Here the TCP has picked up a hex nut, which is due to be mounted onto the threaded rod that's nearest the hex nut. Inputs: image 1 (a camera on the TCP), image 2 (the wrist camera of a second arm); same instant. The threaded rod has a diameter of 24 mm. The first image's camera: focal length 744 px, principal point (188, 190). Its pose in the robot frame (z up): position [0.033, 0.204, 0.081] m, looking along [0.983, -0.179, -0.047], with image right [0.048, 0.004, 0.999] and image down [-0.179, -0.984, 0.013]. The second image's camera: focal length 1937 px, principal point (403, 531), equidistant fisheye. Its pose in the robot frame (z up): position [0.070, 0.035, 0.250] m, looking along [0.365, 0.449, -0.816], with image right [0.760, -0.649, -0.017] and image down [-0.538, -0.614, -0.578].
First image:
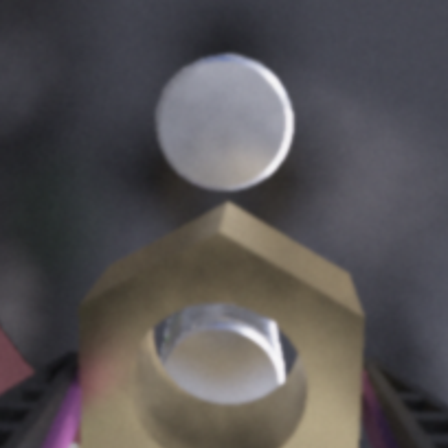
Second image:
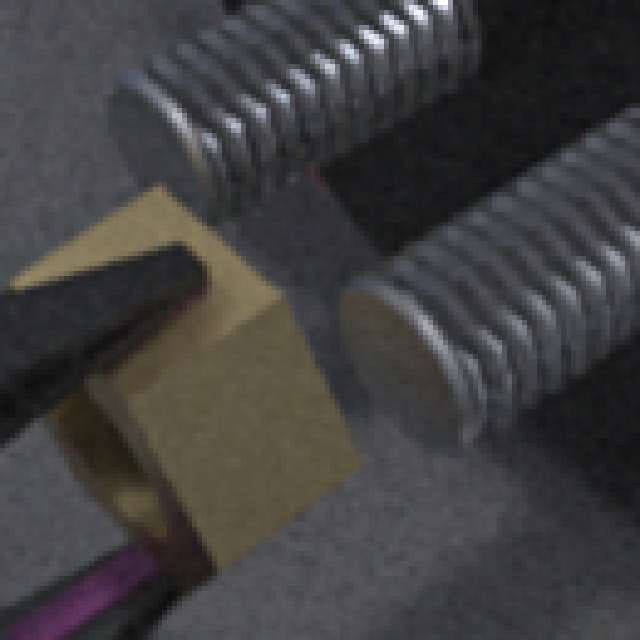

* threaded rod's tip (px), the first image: (220, 384)
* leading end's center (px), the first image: (226, 334)
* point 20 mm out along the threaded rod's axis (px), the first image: (219, 440)
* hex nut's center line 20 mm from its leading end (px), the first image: (217, 387)
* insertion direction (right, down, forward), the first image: [0.05, -0.18, 0.98]
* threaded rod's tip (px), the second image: (399, 373)
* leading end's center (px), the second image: (243, 348)
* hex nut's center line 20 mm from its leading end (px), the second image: (103, 445)
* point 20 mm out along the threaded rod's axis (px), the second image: (261, 466)
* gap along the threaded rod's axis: 11.4 mm
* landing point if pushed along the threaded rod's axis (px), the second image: (320, 299)
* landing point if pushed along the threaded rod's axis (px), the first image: (226, 310)
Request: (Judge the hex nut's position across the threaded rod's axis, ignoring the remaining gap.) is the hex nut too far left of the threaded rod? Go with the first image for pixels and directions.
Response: no
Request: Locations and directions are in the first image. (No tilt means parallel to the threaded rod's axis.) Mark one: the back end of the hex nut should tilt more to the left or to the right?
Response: right
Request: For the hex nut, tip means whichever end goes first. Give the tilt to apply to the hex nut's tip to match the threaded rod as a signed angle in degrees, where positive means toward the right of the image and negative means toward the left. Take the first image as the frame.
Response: -3°
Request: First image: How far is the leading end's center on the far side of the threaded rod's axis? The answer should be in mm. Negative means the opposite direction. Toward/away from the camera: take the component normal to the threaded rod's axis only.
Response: -14.2
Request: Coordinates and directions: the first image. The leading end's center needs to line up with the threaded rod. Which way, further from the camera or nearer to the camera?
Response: further
